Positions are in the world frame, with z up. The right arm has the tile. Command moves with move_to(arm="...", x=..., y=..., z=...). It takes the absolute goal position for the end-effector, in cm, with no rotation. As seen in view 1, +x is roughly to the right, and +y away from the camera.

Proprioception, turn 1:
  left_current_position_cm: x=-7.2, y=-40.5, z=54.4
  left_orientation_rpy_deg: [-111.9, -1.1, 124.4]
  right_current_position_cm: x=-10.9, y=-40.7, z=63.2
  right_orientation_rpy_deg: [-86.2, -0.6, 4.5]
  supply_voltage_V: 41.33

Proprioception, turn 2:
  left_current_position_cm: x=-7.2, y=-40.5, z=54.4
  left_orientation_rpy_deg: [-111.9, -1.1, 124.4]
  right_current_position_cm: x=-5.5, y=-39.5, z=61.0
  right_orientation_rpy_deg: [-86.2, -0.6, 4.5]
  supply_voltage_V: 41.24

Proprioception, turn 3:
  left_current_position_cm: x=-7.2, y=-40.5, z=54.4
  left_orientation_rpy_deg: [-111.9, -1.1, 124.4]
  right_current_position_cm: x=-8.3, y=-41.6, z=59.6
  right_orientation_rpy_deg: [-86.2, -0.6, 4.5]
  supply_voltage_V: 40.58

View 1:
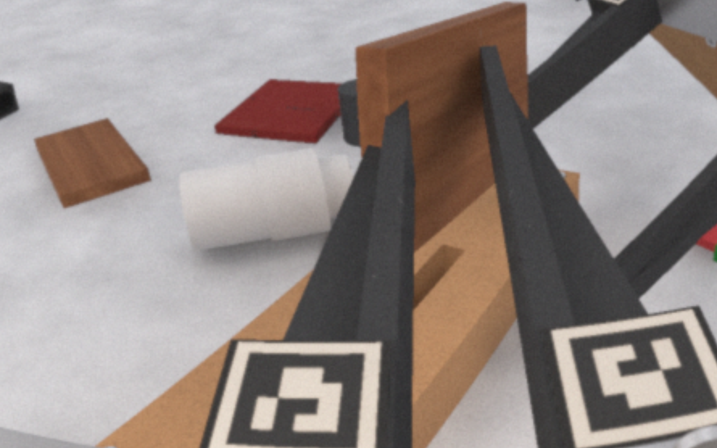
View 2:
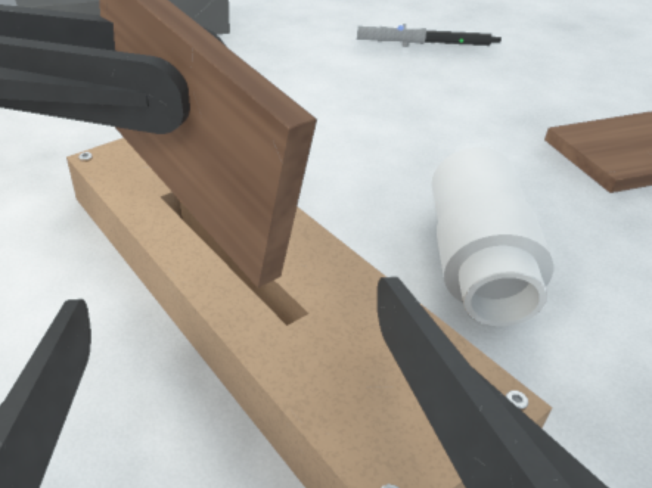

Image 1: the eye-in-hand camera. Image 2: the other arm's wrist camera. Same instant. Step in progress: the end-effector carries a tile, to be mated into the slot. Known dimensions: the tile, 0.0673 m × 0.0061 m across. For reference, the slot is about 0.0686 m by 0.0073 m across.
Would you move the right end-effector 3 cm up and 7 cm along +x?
move_to(arm="right", x=-1.3, y=-41.6, z=62.6)

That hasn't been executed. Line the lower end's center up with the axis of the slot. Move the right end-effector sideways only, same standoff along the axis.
move_to(arm="right", x=-10.2, y=-41.8, z=59.6)
